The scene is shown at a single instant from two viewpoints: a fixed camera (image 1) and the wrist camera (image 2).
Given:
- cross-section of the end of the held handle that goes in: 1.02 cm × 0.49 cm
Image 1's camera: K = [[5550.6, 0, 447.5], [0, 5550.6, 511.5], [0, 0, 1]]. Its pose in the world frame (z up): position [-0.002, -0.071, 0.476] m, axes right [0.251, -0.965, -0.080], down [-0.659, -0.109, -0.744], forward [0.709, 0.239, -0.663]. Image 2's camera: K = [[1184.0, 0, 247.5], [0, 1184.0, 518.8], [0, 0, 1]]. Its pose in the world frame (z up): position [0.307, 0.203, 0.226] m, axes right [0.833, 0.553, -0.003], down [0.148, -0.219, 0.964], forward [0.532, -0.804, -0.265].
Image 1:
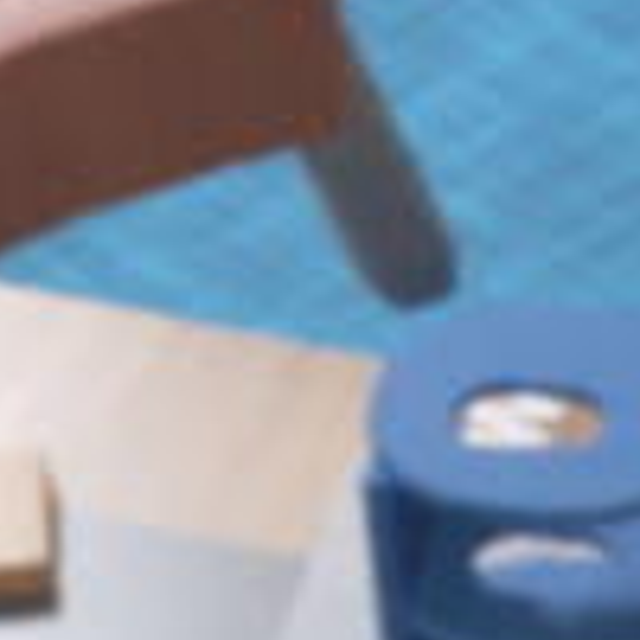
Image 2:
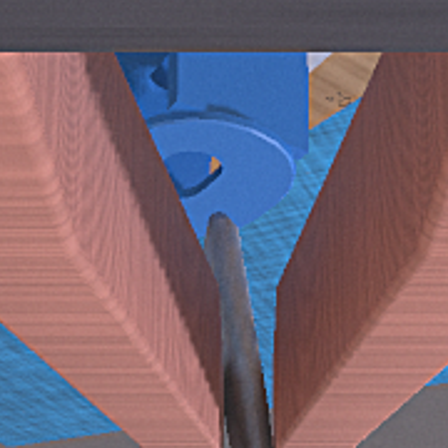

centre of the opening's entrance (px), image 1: [529, 417]
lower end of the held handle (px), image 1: [427, 298]
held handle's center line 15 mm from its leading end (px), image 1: [368, 182]
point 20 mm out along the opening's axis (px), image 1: [514, 260]
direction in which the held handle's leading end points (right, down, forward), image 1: [0.37, 0.72, 0.59]
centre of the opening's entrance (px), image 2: [183, 175]
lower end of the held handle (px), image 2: [216, 226]
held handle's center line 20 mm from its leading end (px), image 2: [232, 324]
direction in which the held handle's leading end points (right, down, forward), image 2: [-0.13, -0.85, 0.51]
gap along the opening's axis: 13 mm
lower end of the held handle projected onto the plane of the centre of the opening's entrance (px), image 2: [217, 150]
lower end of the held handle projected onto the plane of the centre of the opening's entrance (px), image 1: [438, 402]
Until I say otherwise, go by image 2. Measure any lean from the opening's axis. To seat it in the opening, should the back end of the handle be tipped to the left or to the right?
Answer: left
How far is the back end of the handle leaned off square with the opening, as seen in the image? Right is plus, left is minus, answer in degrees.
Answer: 7°
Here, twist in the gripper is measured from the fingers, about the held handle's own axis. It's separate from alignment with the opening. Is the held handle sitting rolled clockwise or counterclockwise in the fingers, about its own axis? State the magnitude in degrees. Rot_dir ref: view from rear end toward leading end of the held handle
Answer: 10° clockwise
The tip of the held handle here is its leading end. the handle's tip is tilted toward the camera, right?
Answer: no
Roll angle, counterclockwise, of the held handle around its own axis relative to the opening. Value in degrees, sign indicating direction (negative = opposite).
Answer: 22
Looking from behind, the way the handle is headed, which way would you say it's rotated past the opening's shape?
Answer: Counterclockwise.
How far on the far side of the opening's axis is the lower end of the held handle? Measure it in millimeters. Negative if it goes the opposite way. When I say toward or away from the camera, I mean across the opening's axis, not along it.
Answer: -8
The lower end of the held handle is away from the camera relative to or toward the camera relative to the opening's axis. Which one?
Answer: toward
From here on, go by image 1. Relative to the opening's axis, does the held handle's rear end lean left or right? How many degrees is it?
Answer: 17° left
